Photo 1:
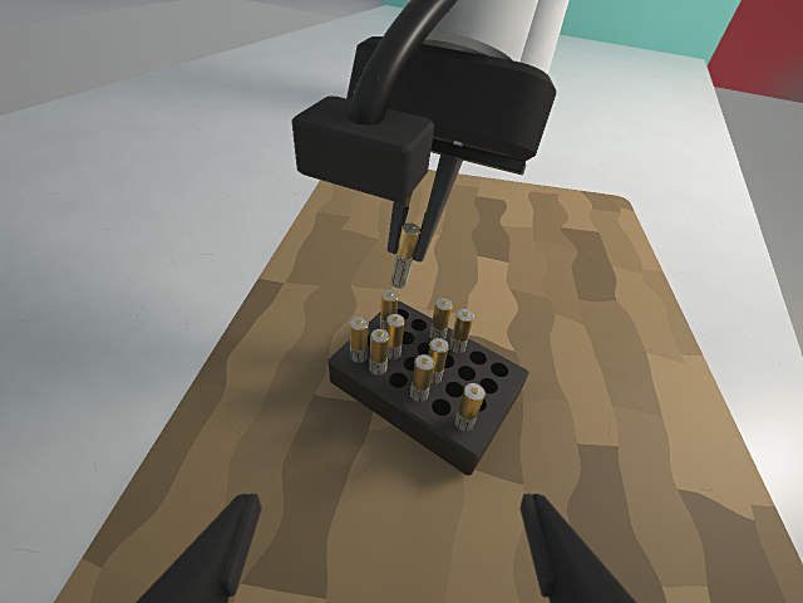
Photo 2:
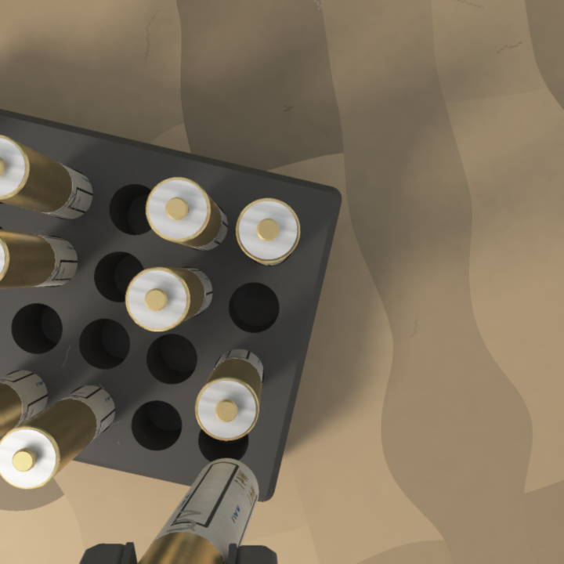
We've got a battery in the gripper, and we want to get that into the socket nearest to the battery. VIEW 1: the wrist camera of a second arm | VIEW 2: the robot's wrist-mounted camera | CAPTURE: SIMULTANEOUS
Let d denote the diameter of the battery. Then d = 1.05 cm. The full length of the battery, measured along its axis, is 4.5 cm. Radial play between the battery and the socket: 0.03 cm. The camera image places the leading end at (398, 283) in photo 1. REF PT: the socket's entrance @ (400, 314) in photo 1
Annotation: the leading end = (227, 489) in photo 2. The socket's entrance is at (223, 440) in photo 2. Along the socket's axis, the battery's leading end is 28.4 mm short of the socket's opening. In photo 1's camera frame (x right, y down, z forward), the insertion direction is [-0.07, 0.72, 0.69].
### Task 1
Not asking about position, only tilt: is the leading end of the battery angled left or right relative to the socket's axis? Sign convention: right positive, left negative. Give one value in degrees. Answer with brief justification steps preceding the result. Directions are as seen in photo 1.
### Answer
Leading end at (398, 283)
30 mm back along its center line: (406, 247)
If it were straight, that would be at (401, 244)
The difference has a component of 5.6 px right
At about 1.7 px/mm, that's 5.6 / 1.7 = 3.3 mm
Its rear end leans asin(3.3 / 30) = 6° that way, so its leading end points left
Answer: -6
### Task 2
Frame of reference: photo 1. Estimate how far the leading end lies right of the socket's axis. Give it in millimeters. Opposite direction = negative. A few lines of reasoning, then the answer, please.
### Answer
Leading end at (398, 283), socket at (400, 314)
Gap along the axis ≈ 28.4 mm
Pushed straight in, it lands at (395, 314)
Its miss has a component of 5.2 px left
Scale that way ≈ 1.46 px/mm
Offset = 5.2 / 1.46 = 3.6 mm
Answer: -3.6
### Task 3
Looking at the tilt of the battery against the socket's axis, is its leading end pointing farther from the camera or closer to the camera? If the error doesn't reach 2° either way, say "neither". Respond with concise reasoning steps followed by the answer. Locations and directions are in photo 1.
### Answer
If it were straight, the battery would be seen about 49° from end-on
It's seen about 46° from end-on
Its rear end leans 49 - 46 = 3° closer to the camera, so its leading end points farther from the camera
Answer: farther
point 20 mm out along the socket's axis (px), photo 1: (402, 293)
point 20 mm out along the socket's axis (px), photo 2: (213, 475)
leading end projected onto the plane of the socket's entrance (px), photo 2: (239, 435)
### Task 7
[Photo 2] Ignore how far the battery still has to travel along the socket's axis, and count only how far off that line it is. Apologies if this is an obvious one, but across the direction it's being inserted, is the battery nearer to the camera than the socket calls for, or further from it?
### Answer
nearer
